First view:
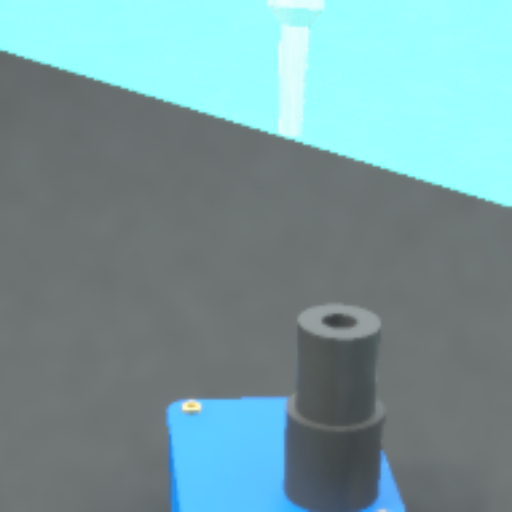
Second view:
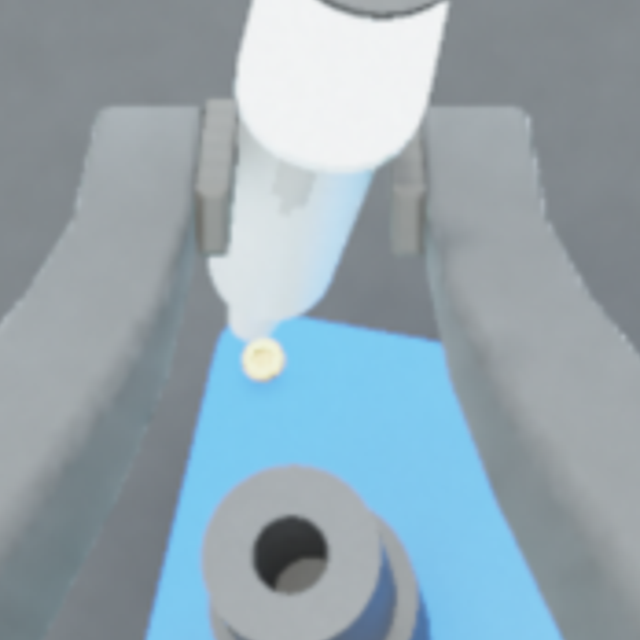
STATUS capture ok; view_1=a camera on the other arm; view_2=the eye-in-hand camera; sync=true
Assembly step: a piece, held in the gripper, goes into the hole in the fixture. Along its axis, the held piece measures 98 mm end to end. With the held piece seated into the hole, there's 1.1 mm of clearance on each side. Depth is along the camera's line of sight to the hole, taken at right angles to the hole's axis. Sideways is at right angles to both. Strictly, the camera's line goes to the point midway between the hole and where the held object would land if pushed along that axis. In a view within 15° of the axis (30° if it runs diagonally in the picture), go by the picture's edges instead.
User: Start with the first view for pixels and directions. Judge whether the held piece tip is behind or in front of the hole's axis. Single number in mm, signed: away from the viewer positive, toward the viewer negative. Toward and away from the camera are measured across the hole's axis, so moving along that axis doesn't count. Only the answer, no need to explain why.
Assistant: -3.0
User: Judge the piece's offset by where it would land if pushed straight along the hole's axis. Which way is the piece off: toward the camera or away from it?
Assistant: Toward the camera, 3.0 mm.
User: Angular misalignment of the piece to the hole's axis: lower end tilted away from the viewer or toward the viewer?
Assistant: Toward
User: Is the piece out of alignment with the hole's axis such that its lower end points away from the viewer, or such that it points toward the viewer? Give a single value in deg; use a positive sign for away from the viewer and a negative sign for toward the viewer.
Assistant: -12
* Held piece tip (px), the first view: x=290, y=134
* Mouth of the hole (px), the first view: x=339, y=321
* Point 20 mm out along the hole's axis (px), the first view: x=344, y=222
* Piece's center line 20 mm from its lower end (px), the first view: x=295, y=14
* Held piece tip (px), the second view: x=253, y=317
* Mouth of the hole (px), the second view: x=290, y=554
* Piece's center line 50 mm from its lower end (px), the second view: x=302, y=157
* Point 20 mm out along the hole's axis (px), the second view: x=263, y=502
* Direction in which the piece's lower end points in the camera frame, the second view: [-0.09, 0.39, 0.91]
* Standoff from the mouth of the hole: 36.8 mm
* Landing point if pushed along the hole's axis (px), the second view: x=302, y=434
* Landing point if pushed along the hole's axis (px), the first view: x=285, y=324
